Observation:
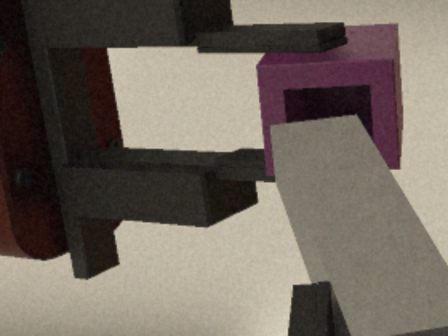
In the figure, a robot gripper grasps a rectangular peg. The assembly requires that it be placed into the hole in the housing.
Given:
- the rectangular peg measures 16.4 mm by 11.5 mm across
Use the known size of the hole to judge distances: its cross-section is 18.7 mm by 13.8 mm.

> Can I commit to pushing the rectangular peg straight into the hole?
Not yet. Tilt the rectangular peg's tail end 14 degrees left and 6 degrees up in the image, pivoting on its tip. Move the rectangular peg 1.7 mm down in the image. Then slide it straight in.
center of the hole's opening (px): (329, 118)
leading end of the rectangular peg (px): (315, 148)
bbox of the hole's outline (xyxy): [283, 84, 374, 151]
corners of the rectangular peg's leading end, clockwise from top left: (269, 125), (356, 114), (360, 171), (275, 182)
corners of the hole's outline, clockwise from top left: (283, 89), (370, 84), (374, 147), (288, 151)
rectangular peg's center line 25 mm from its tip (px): (340, 200)
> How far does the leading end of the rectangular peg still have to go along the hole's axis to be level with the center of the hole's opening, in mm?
Unclear from nearly end-on: about 16 to 42 mm. A side view would settle it.
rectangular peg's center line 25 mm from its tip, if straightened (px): (302, 187)
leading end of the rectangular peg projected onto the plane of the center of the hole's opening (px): (328, 110)
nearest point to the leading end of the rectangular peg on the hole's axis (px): (316, 157)
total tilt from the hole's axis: 16 degrees
